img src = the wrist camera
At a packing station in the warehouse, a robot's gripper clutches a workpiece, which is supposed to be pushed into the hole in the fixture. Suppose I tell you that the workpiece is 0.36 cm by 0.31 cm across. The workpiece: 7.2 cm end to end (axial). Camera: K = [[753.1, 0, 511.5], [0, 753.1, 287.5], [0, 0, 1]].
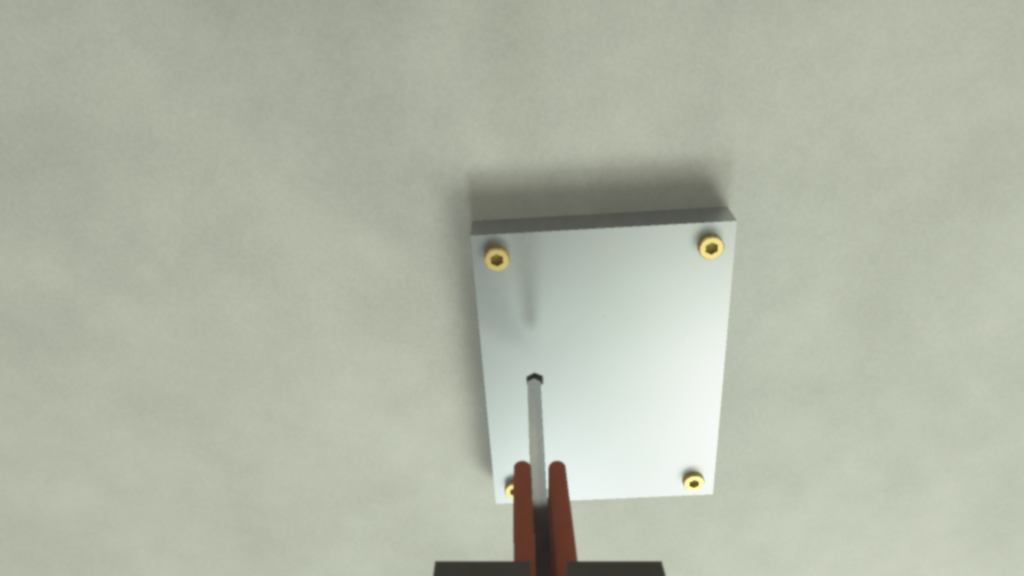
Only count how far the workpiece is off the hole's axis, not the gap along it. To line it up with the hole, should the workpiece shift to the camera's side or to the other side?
the other side
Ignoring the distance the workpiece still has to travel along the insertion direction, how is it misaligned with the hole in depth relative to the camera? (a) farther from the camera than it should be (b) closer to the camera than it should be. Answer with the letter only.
b
